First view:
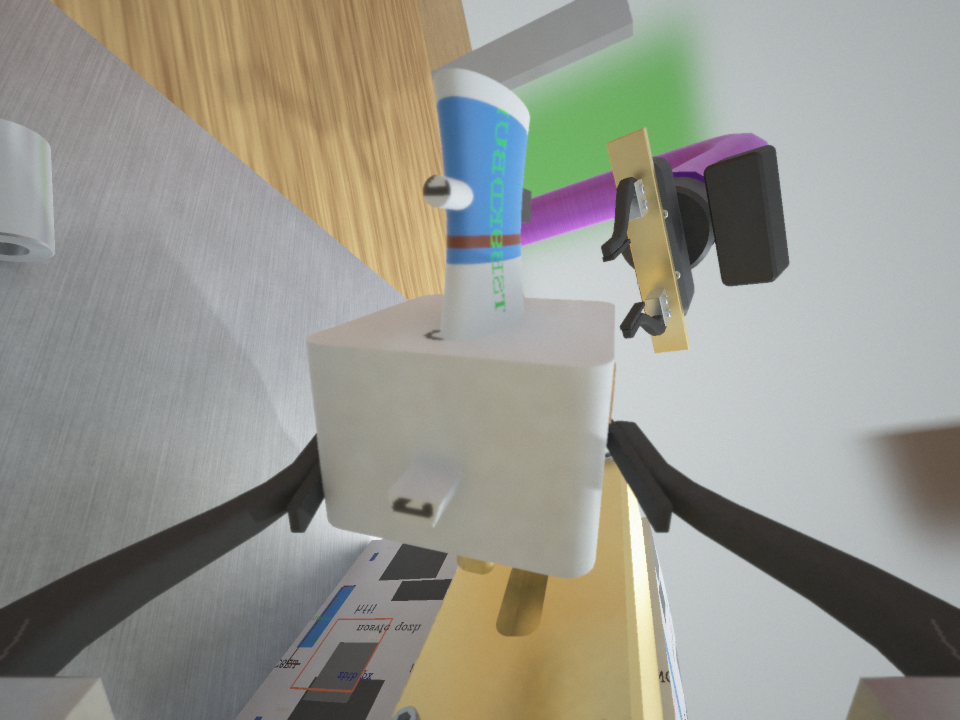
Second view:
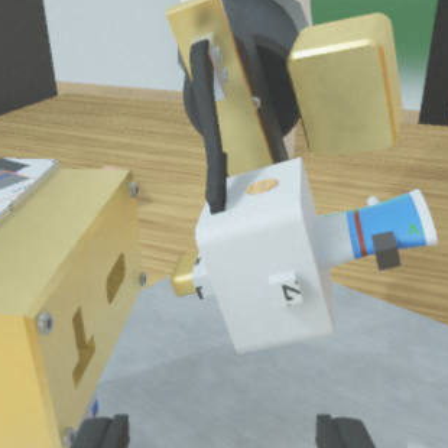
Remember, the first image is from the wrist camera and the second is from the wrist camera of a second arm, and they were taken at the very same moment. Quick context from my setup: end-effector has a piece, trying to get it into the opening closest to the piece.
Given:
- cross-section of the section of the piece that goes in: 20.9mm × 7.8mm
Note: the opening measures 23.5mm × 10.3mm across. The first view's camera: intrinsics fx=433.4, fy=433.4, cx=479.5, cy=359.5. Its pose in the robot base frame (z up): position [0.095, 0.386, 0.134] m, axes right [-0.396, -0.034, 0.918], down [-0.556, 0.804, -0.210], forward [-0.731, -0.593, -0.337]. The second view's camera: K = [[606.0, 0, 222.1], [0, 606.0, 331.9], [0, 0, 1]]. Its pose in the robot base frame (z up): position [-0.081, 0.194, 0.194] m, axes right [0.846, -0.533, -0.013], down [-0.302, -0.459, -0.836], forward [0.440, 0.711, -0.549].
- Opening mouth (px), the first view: [524, 594]
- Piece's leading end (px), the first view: [486, 539]
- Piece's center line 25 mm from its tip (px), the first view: [486, 435]
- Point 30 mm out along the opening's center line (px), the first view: [488, 483]
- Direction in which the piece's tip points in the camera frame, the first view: [0.00, 0.96, 0.29]
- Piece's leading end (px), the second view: [178, 276]
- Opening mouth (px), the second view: [116, 277]
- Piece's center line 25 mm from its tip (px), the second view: [247, 259]
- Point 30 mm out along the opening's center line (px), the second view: [203, 281]
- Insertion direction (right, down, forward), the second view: [-0.99, -0.05, 0.10]
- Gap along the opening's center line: 20 mm
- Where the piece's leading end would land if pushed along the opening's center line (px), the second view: [121, 273]
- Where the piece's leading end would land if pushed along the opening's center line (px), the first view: [511, 616]
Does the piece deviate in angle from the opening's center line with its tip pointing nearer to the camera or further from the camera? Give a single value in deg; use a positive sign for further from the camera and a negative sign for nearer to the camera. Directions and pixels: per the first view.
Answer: 8
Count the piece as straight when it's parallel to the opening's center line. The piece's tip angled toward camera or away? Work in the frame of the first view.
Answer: away
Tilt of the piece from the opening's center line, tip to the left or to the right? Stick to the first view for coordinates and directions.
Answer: Left
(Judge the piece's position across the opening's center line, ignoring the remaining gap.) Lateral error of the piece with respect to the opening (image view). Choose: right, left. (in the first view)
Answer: Left
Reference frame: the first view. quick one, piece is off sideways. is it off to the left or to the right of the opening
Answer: to the left
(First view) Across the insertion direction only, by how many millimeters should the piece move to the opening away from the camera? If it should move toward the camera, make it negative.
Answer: +5 mm
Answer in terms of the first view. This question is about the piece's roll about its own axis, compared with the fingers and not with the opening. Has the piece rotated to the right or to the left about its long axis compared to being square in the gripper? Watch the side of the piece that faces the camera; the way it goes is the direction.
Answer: Left
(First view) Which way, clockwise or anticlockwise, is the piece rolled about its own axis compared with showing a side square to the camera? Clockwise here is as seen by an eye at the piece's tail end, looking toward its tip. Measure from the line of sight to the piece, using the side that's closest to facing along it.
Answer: Clockwise
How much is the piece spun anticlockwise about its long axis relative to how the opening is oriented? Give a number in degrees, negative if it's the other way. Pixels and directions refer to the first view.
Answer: -1
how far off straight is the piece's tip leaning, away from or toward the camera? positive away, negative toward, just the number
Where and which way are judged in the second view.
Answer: +8°
